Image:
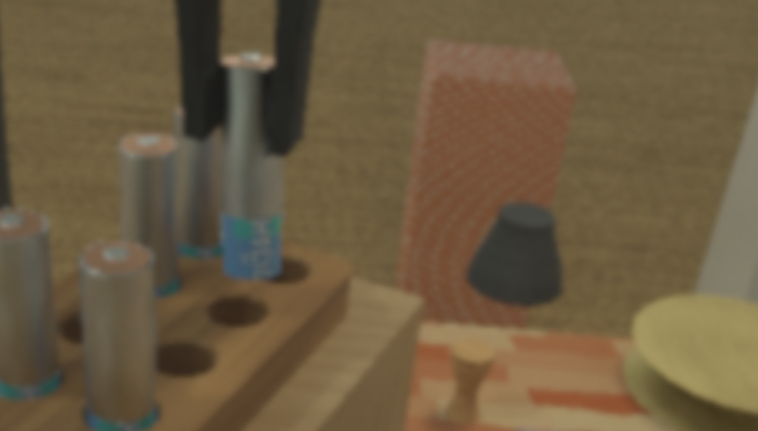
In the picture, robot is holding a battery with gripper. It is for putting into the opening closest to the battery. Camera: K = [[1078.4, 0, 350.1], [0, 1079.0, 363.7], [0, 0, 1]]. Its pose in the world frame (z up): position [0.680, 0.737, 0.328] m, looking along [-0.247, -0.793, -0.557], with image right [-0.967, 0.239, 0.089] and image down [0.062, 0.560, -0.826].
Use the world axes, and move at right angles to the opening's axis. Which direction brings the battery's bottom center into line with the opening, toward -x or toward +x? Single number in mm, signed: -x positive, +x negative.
-5.2

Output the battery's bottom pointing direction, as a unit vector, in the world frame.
[-0.02, 0.16, -0.99]

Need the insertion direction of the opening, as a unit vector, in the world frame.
[0.00, 0.00, -1.00]

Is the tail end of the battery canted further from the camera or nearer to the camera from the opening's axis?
Further

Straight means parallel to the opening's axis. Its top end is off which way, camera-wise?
Away from the camera.

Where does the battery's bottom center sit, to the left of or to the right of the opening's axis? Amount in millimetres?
4.6 mm right

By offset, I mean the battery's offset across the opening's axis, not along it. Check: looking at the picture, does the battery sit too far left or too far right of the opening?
Too far right
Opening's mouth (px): [236, 309]
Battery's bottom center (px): [252, 270]
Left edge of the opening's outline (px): [205, 308]
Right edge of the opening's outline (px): [266, 310]
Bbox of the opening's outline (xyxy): [206, 294, 266, 325]
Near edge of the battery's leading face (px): [251, 280]
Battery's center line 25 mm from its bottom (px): [251, 194]
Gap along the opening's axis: 12.6 mm
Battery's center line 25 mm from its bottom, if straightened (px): [255, 198]
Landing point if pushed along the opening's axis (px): [250, 304]
